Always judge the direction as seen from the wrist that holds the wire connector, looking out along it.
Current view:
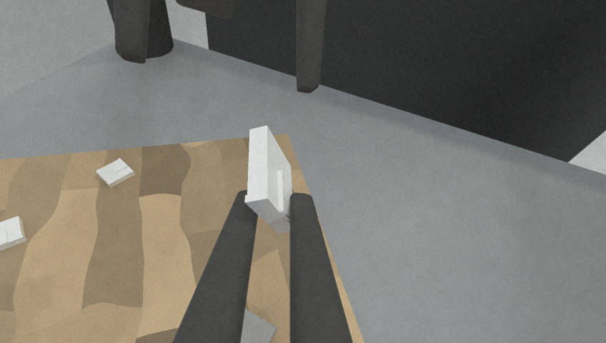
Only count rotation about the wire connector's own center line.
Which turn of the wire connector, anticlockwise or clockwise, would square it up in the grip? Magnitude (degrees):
clockwise, 21.0°
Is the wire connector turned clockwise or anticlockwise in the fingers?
anticlockwise
